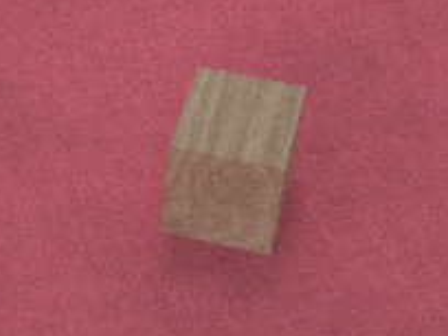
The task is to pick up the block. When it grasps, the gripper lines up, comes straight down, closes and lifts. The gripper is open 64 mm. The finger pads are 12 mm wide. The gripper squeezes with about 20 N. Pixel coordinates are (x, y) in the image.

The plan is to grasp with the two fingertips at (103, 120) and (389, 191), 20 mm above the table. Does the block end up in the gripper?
Yes
